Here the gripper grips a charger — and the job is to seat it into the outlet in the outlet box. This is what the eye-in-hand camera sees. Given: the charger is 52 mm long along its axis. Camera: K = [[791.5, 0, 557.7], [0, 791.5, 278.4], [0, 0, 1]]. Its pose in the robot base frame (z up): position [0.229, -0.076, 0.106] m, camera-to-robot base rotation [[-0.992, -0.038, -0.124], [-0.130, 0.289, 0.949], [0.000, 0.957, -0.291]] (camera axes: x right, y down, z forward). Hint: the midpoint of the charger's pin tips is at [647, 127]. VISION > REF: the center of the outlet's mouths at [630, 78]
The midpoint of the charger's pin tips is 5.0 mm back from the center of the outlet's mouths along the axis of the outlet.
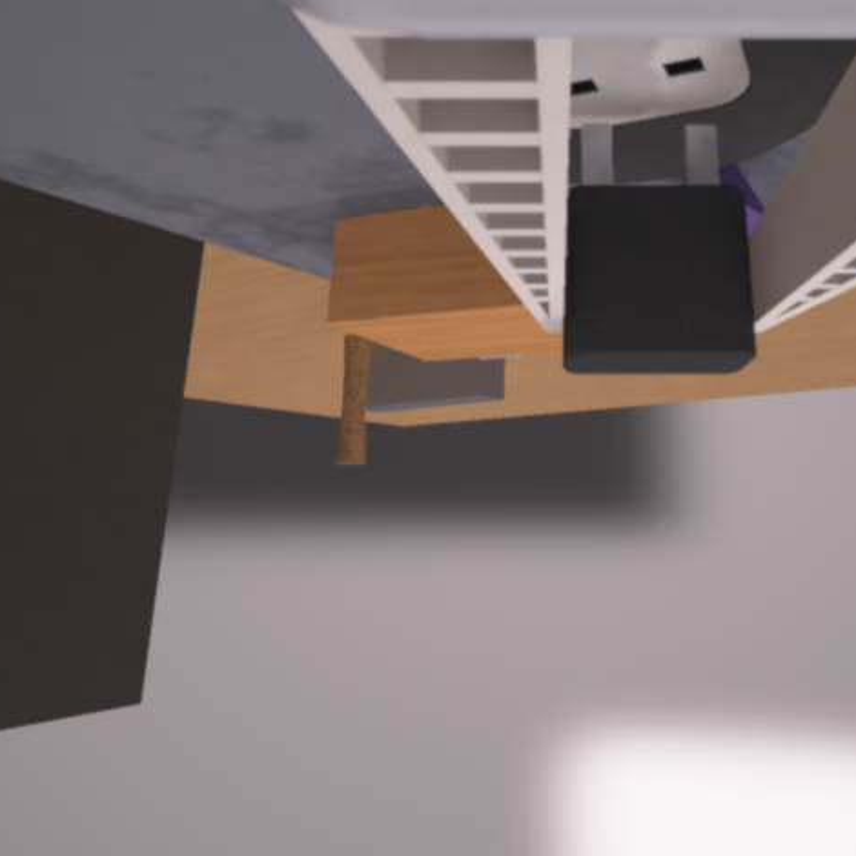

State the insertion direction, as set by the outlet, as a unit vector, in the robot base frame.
[0.00, 0.00, -1.00]
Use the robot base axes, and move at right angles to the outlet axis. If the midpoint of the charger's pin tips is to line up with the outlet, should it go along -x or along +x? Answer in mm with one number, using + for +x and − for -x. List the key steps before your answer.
Move right ≈ -3.3 mm, along [-0.97, -0.24, 0.00]
Move farther from the camera ≈ -12.0 mm, along [-0.24, 0.97, 0.00]
x: -3.3 × -0.97 + -12.0 × -0.24 = 6.1 mm
Answer: 6.1
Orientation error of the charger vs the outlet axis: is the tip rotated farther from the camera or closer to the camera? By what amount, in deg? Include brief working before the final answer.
Tip at [647, 127]
50 mm back along its center line: [656, 358]
If it were straight, that would be at [656, 358]
The difference has a component of 0.0 px closer to the camera
At about 0.99 px/mm, that's 0.0 / 0.99 = 0.0 mm
Its tail end leans asin(0.0 / 50) = 0° that way
Answer: 0°
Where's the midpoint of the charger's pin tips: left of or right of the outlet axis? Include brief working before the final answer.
Tip at [647, 127], outlet at [630, 78]
Gap along the axis ≈ 5.0 mm
Pushed straight in, it lands at [646, 106]
Its miss has a component of 15.8 px right
Scale that way ≈ 4.82 px/mm
Offset = 15.8 / 4.82 = 3.3 mm
Answer: Right
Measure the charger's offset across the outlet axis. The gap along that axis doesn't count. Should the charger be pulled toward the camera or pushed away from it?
pulled
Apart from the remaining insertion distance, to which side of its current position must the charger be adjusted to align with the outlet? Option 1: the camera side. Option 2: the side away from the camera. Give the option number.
1
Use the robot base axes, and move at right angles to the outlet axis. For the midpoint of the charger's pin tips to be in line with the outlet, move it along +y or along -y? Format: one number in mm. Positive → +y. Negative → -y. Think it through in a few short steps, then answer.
Move right ≈ -3.3 mm, along [-0.97, -0.24, 0.00]
Move farther from the camera ≈ -12.0 mm, along [-0.24, 0.97, 0.00]
y: -3.3 × -0.24 + -12.0 × 0.97 = -10.8 mm
Answer: -10.8
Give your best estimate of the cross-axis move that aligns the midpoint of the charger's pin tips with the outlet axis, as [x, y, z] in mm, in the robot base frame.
[6.1, -10.9, 0.0]
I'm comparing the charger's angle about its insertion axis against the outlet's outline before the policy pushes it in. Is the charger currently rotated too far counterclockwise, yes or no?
No.
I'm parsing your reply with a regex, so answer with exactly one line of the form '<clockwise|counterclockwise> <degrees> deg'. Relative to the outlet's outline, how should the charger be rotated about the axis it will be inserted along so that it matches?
counterclockwise 21 deg
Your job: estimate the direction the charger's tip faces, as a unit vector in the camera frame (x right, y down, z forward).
[0.00, -0.96, 0.29]
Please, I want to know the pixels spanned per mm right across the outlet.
5.0
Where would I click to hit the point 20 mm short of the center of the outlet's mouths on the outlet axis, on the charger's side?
[632, 169]
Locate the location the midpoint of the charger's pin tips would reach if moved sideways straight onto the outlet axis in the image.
[630, 100]
